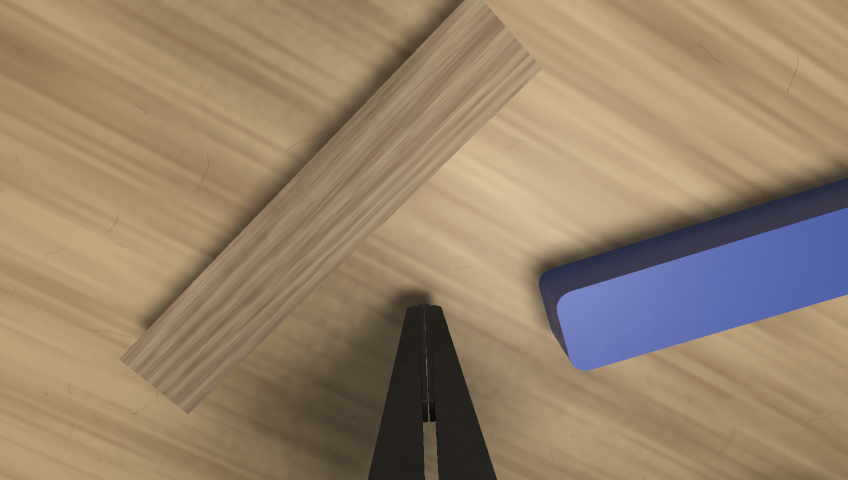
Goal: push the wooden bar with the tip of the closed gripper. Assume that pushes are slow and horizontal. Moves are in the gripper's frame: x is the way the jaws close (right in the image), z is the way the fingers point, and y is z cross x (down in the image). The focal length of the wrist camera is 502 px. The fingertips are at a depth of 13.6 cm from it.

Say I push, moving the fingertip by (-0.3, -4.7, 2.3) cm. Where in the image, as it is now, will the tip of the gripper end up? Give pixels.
(403, 117)

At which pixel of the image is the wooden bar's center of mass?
(322, 217)

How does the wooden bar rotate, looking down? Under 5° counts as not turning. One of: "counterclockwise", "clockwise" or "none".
counterclockwise

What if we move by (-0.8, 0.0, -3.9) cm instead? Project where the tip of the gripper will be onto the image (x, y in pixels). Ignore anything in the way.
(391, 456)
